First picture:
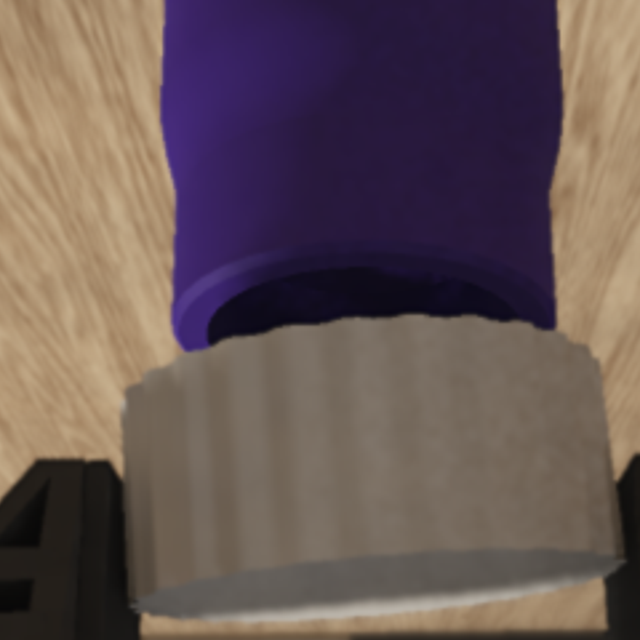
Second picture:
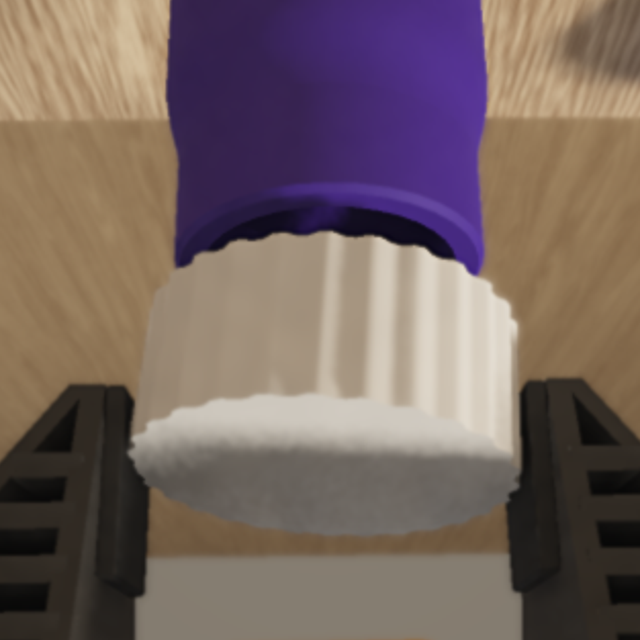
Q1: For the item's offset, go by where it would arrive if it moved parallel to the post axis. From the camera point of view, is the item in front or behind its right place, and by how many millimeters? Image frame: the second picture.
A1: Behind, 3.2 mm
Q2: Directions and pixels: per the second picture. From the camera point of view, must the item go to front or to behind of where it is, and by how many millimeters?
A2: To front, 3.2 mm
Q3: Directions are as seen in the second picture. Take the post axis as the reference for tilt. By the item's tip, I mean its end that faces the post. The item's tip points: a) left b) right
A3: b
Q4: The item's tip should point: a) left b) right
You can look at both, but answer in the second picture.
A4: a
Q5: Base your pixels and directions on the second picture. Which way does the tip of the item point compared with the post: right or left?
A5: Right
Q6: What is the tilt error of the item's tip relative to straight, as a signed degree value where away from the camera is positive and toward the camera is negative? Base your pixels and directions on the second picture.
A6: +6°
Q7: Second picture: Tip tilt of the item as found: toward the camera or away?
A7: As found, the tip is tilted 6° away from the camera.
